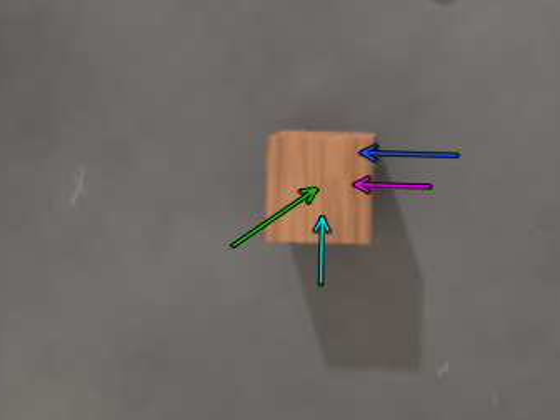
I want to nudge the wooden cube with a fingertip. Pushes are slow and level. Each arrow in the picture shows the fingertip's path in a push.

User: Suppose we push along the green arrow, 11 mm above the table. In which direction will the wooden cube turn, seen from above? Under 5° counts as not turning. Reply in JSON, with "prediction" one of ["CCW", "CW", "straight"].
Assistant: {"prediction": "CCW"}
